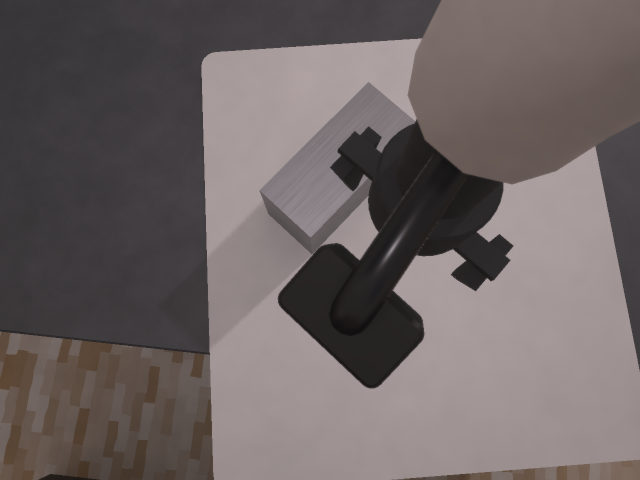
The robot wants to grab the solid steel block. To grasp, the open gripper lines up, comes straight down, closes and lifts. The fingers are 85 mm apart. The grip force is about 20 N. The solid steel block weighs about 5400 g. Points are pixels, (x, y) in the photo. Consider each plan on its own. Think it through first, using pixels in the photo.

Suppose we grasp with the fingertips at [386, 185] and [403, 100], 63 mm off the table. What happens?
Way in: clear.
The fingers overlap it by 17 mm from their tips.
They meet a corner or a slope.
That's too steep for friction to hold.
Answer: It slips out of the fingers as they lift.

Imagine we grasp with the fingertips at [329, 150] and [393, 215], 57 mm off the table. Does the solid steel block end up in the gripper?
Way in: a finger hits the solid steel block at [327, 142].
Answer: No
